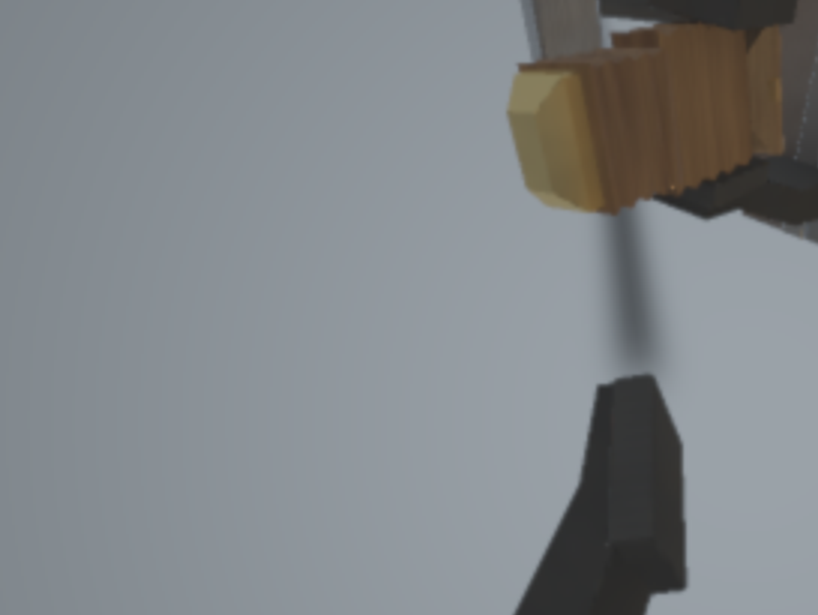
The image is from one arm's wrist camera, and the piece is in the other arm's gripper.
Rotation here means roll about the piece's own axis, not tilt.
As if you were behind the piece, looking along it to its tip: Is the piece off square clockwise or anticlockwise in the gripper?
Clockwise
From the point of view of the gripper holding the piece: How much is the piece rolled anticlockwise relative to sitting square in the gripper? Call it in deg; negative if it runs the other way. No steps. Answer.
-13
